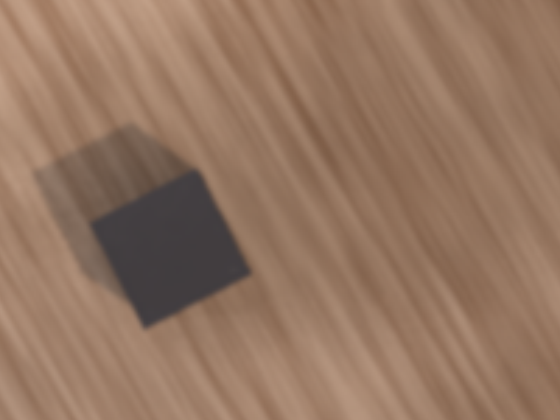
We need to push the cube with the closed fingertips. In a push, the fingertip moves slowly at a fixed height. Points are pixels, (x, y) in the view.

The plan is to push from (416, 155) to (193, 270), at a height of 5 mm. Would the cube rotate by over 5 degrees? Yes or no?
Yes
